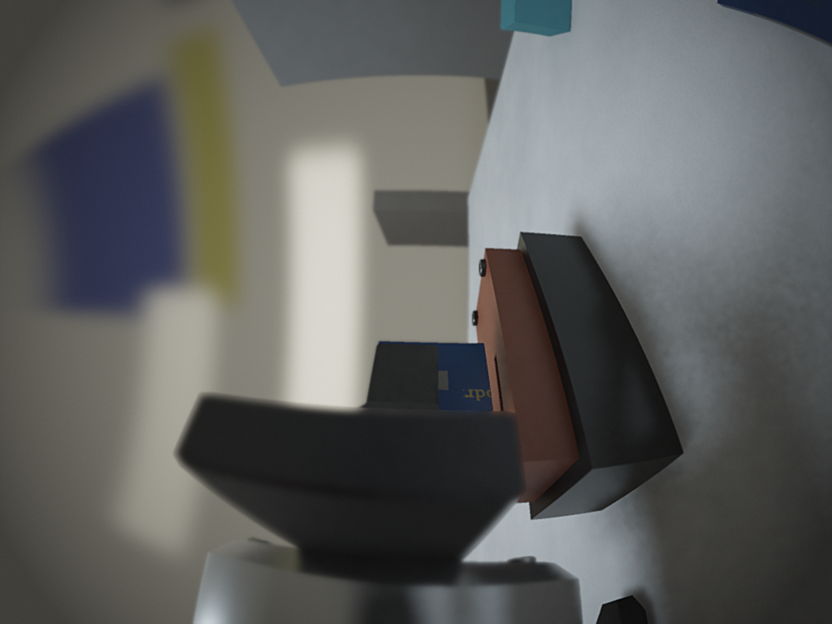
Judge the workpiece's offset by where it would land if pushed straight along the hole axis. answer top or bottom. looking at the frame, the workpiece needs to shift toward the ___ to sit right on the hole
bottom
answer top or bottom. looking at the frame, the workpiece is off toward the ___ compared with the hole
top
